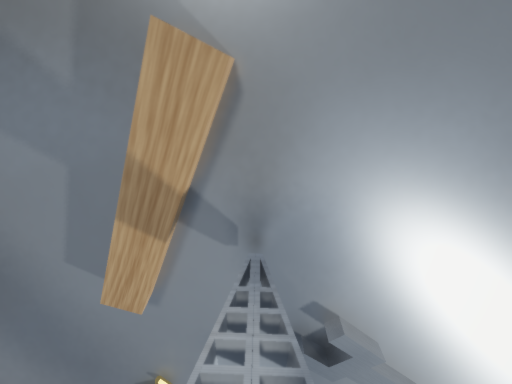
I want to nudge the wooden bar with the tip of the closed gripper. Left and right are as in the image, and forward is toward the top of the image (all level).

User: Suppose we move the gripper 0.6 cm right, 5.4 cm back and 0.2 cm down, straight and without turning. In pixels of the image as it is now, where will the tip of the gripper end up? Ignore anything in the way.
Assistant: (264, 317)

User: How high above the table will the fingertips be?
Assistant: 0.7 cm

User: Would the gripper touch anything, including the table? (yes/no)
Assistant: no
